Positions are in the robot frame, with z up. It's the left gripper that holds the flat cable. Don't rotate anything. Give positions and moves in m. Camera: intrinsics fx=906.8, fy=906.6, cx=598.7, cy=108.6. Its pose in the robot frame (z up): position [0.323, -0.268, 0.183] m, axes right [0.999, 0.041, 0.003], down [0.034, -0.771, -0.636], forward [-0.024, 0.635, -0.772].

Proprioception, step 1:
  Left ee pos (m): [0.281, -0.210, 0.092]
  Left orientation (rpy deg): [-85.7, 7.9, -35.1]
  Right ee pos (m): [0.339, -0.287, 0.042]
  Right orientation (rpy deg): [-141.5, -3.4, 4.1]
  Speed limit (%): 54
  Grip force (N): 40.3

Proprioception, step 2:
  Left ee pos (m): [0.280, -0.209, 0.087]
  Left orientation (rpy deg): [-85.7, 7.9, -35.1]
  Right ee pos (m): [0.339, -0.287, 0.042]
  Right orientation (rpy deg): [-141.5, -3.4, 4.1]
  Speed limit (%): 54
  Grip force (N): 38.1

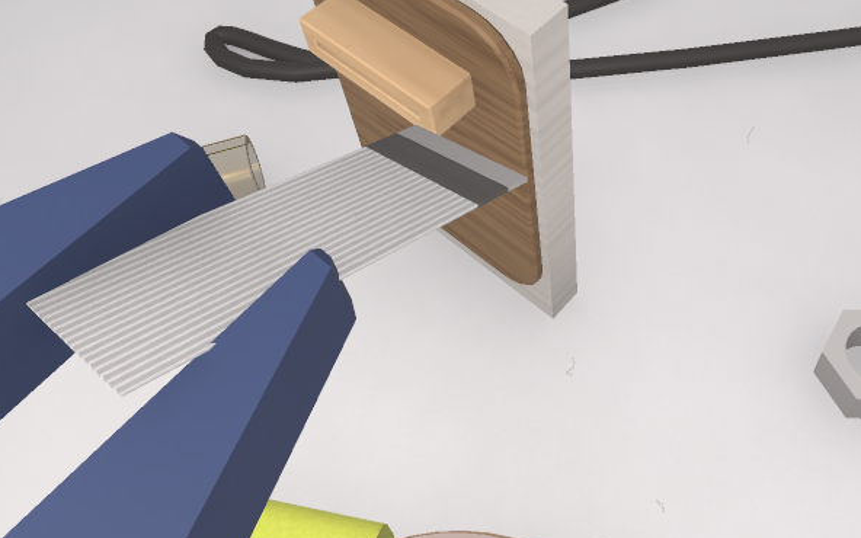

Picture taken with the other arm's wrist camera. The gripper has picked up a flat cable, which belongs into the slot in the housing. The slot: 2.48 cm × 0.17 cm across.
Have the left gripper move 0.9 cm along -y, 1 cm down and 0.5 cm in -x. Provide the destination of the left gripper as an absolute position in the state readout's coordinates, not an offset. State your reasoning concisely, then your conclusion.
Now at [0.280, -0.209, 0.087]
Move by [-0.005, -0.009, -0.010]
x: 0.280 - 0.005 = 0.275
y: -0.209 - 0.009 = -0.218
z: 0.087 - 0.010 = 0.077
Final answer: [0.275, -0.218, 0.077]

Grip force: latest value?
38.1 N
